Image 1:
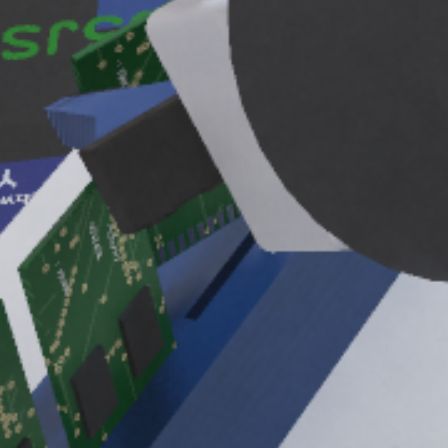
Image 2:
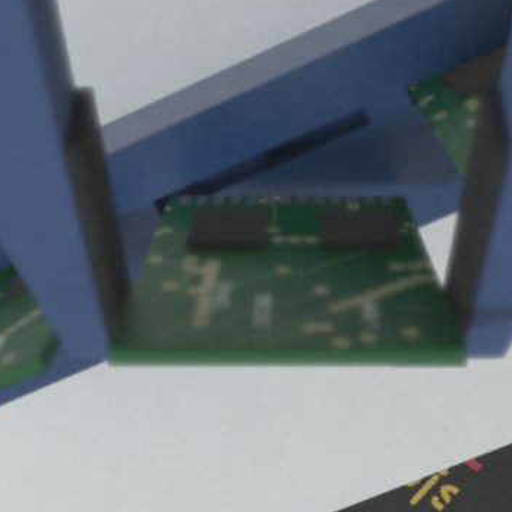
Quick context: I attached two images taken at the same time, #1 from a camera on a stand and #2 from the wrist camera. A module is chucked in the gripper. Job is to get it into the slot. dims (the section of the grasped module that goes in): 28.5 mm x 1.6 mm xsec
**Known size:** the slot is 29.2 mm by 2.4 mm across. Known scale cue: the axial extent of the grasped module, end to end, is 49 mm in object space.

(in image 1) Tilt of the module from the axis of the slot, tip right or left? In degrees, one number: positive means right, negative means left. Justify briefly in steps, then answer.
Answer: Tip at x=199, y=238
30 mm back along its center line: x=168, y=104
If it were straight, that would be at x=167, y=104
The difference has a component of 1.0 px right
At about 6.26 px/mm, that's 1.0 / 6.26 = 0.2 mm
Its tail end leans asin(0.2 / 30) = 0° that way
Final answer: 0
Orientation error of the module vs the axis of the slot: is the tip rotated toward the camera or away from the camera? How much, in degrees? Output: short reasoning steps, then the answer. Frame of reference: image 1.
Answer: Tip at x=199, y=238
30 mm back along its center line: x=168, y=104
If it were straight, that would be at x=167, y=104
The difference has a component of 1.2 px toward the camera
At about 3.8 px/mm, that's 1.2 / 3.8 = 0.3 mm
Its tail end leans asin(0.3 / 30) = 1° that way, so its tip points away from the camera
Final answer: Away, 1°
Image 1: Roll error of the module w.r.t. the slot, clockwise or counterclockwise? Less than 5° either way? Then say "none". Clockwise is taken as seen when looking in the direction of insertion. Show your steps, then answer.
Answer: Across its tip, its midline runs from x=129, y=281 to x=267, y=196
Matched to the slot, that would run from x=156, y=294 to x=241, y=184
So it's rolled about 24° clockwise
Final answer: Clockwise
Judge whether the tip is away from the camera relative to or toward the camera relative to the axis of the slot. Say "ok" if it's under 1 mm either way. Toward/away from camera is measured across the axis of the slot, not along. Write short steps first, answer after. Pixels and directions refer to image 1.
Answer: Image 1: tip at x=199, y=238, slot at x=233, y=261
Image 2: tip at x=287, y=201, slot at x=260, y=163
Let g be the gap along the axis, d the offset away from image 1's camera, and s the offset to the right in image 1
s ≈ -4.6 mm
In image 1 it looks 5.2 mm out along the axis: 0.75 g + 0.66 d = 5.2
In image 2 it looks 4.3 mm out along the axis: 0.23 g + 0.91 d - 0.34 s = 4.3
Solving: g = 5.5 mm, d = 1.6 mm
Final answer: Away
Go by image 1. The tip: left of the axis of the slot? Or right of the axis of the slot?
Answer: Left
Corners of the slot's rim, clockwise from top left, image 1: x=270, y=205, x=281, y=207, x=196, y=320, x=183, y=317
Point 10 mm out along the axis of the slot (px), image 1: x=223, y=218
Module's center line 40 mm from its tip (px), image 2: x=287, y=318
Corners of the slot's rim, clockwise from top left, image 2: x=152, y=201, x=363, y=106, x=371, y=124, x=160, y=217
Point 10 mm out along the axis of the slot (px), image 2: x=258, y=182
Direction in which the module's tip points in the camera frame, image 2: [0.00, -0.35, 0.94]
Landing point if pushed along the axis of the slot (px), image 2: x=287, y=190
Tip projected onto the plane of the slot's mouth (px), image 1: x=205, y=262
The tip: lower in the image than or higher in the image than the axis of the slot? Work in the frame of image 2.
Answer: Lower
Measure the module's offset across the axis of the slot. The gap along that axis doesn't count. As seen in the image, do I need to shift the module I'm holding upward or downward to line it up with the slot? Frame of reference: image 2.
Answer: upward
